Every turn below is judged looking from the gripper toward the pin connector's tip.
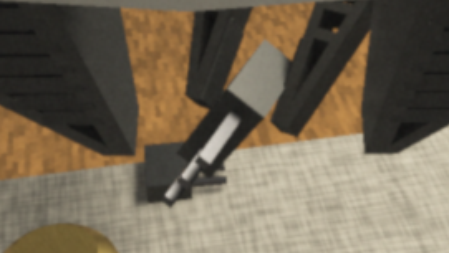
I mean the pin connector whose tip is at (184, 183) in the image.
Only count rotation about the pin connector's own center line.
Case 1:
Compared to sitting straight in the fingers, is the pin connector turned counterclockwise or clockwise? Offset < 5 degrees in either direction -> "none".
Counterclockwise

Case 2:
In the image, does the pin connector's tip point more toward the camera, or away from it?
Toward
